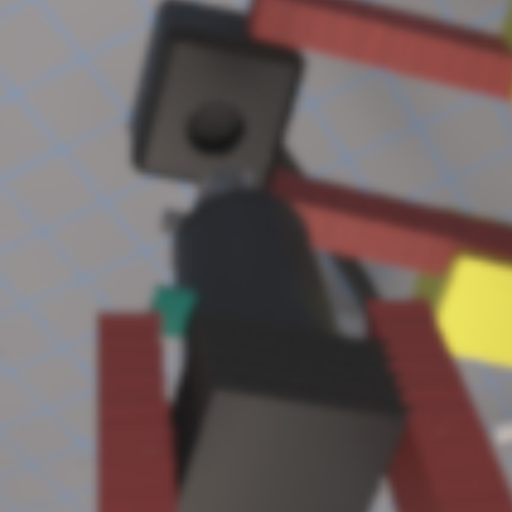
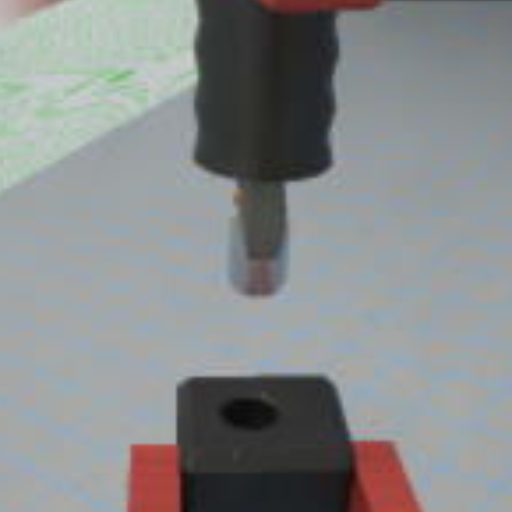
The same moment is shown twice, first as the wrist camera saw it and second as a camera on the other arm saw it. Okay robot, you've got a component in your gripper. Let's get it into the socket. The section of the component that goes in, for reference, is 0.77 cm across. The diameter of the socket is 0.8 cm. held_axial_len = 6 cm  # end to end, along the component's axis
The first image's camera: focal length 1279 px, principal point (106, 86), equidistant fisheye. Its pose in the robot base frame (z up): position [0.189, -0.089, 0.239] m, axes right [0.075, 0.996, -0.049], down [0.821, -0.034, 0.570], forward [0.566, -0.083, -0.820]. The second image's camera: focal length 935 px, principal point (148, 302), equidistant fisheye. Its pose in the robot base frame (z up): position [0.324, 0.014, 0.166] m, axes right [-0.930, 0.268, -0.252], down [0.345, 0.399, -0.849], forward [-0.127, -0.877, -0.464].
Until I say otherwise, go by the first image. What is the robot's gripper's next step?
It's lined up and straight, so push it straight in.
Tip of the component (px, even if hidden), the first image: (228, 189)
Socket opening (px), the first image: (215, 130)
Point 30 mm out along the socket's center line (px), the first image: (235, 225)
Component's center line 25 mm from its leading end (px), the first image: (248, 284)
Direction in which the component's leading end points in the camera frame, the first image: [-0.01, -0.36, 0.93]
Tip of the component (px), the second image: (256, 285)
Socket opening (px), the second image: (249, 411)
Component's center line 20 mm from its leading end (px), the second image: (263, 135)
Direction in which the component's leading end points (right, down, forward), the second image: [0.01, 0.88, 0.48]
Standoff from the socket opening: 19.6 mm
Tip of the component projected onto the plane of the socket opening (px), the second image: (249, 411)
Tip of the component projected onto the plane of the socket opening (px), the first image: (215, 130)
